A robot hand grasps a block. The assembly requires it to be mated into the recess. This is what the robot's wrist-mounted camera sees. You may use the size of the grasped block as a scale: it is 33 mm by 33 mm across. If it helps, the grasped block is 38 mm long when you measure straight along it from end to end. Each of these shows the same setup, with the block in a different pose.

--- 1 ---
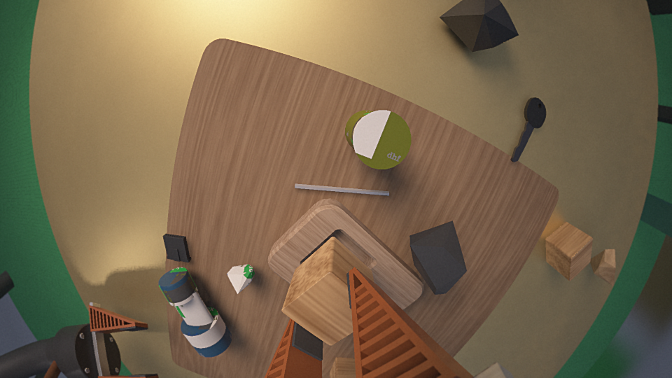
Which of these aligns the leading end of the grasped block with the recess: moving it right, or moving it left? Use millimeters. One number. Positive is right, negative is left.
4
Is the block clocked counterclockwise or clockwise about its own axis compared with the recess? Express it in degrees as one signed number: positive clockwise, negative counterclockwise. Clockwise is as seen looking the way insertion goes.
0.0
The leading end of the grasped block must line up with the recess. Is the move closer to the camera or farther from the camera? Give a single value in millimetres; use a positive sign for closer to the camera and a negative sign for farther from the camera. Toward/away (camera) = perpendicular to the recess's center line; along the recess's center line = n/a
-5
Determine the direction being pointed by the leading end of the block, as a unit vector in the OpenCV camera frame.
[0.03, -0.23, 0.97]

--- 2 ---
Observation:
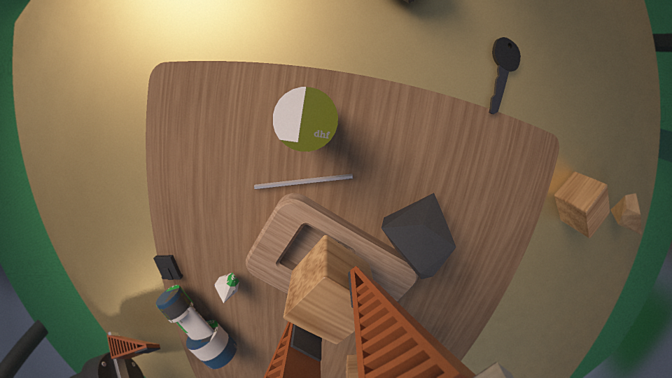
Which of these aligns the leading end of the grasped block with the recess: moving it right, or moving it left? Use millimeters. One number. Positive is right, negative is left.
-9
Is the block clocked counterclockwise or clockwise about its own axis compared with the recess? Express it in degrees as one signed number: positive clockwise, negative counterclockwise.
5.3
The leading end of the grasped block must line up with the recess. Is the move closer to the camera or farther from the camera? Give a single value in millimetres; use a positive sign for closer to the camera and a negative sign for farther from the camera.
0
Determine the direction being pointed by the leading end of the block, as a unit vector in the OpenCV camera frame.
[-0.03, -0.30, 0.95]

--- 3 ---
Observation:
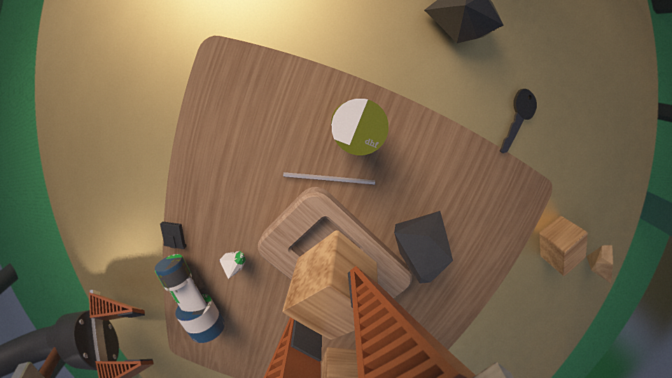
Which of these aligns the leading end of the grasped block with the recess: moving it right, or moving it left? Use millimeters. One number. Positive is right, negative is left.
-7
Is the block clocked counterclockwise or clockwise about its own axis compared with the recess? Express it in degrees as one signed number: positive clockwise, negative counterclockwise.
0.0
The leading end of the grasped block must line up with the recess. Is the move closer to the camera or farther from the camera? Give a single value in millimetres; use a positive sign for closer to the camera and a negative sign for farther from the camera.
-7
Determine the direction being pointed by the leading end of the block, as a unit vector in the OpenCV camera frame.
[0.09, -0.46, 0.88]

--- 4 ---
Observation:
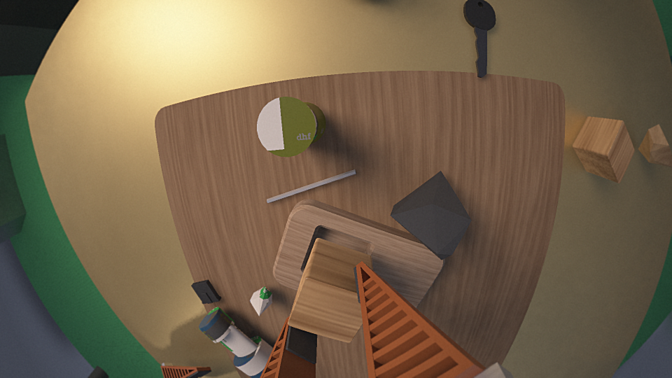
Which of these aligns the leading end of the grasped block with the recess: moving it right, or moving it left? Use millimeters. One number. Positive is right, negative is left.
0
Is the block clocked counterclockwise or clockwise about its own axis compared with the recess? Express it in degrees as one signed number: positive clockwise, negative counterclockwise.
0.0
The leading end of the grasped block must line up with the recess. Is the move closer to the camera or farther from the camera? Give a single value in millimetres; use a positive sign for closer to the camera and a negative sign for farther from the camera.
0
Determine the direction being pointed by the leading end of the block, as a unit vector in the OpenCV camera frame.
[0.06, -0.28, 0.96]

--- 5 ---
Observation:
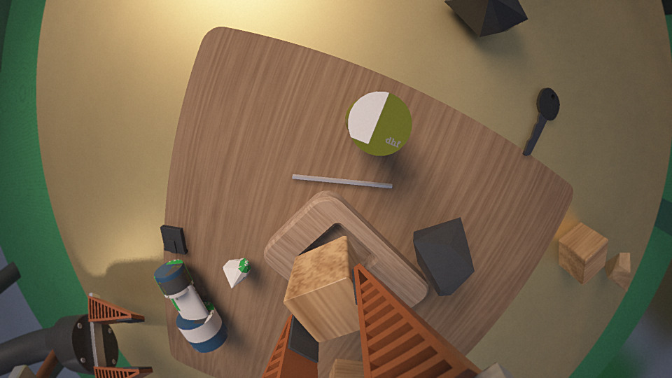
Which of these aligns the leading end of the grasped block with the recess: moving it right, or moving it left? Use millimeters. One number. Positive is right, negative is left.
2
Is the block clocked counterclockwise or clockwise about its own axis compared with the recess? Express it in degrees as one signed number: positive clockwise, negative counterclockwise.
17.4
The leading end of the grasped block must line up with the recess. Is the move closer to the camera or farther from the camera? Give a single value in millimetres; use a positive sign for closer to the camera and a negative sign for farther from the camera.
0
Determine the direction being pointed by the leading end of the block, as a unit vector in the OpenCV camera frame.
[0.01, -0.30, 0.95]

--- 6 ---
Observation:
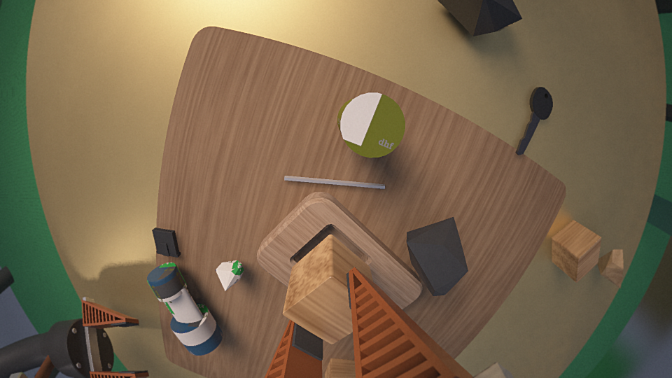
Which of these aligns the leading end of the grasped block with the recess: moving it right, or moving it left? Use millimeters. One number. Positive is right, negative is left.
0
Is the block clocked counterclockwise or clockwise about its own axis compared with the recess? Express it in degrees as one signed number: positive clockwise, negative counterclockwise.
0.0
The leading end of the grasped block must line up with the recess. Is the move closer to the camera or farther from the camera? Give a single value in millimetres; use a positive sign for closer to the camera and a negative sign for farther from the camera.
0
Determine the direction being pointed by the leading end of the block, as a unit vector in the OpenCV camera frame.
[-0.03, -0.31, 0.95]

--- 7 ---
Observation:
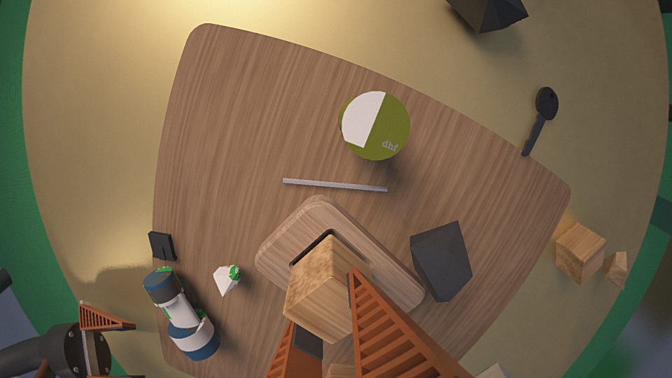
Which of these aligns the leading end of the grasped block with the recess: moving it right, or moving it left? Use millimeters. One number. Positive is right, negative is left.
0
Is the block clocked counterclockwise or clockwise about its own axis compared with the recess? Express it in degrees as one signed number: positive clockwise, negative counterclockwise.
0.0
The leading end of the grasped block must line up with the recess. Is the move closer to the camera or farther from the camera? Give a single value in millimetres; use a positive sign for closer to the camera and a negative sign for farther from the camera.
0
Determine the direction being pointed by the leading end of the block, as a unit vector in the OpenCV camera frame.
[-0.03, -0.31, 0.95]

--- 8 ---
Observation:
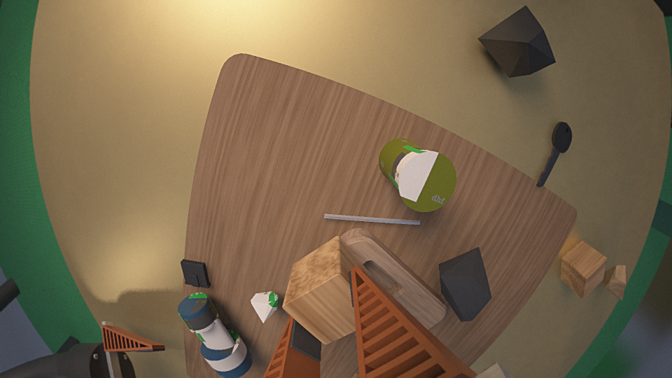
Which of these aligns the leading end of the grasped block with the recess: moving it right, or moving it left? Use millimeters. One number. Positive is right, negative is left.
20
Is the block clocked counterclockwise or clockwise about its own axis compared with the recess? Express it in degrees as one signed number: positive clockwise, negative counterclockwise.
8.5
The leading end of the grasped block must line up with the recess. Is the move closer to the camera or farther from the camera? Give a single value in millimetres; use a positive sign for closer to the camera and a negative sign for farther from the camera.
-23
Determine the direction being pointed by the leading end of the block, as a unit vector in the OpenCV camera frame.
[-0.01, -0.26, 0.97]
